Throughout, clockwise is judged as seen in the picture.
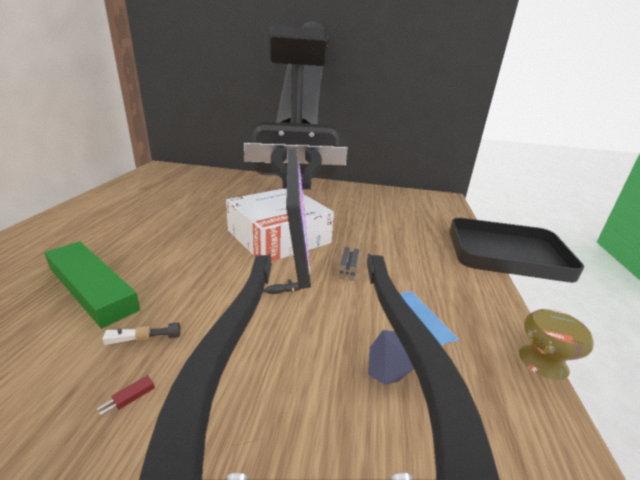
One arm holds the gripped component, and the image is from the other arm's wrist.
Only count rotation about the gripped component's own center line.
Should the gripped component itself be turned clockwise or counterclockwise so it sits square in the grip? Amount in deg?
Clockwise, 9 degrees
